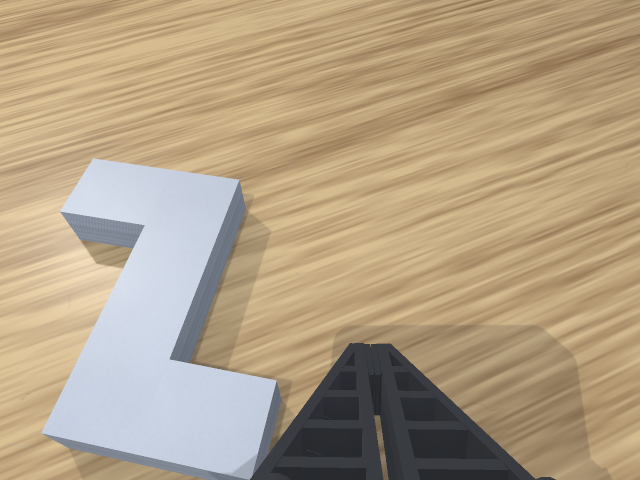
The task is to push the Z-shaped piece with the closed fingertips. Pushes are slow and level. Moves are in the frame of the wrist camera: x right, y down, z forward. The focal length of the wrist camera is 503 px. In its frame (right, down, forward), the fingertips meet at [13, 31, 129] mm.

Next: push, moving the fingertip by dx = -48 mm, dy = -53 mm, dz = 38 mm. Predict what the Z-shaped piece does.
It slides, and turns counterclockwise by about 15° (seen from above).
